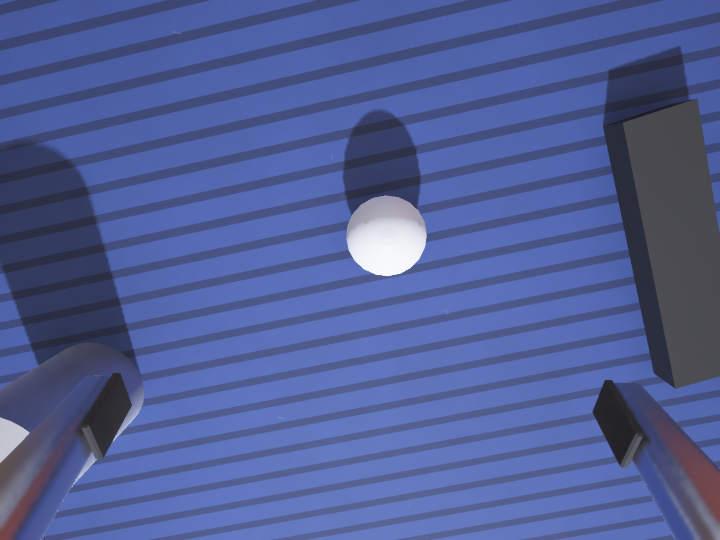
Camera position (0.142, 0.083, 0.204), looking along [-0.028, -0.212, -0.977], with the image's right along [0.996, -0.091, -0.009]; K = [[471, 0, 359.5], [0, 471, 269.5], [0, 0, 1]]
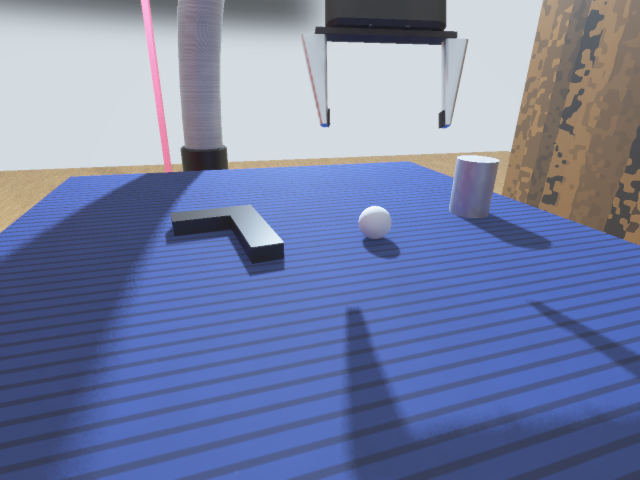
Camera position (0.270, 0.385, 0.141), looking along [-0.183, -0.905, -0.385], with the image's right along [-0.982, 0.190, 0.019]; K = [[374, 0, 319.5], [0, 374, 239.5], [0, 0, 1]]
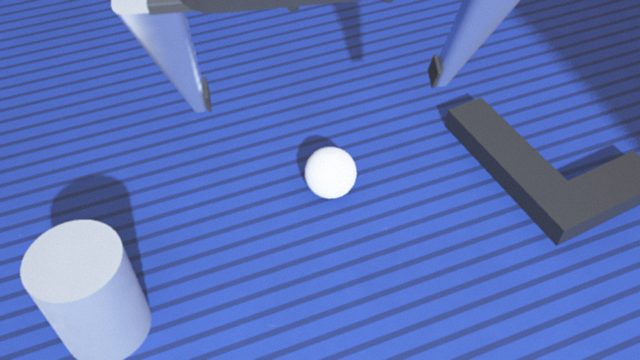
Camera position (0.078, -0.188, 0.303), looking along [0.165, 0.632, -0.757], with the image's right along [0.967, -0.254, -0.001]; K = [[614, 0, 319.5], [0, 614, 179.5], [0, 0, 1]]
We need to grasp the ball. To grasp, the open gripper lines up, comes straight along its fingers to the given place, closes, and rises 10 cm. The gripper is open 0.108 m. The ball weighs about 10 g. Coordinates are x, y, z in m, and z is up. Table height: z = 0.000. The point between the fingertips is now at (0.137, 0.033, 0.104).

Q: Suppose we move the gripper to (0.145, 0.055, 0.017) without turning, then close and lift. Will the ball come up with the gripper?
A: Yes.

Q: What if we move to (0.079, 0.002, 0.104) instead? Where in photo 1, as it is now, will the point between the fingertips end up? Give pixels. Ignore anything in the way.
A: (142, 527)
